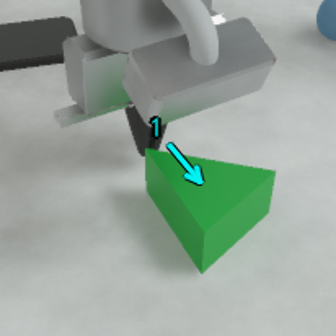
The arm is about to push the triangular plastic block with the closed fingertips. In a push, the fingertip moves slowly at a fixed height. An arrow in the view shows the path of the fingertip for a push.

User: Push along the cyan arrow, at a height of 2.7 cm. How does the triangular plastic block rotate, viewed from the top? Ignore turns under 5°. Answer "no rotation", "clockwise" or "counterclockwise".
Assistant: counterclockwise
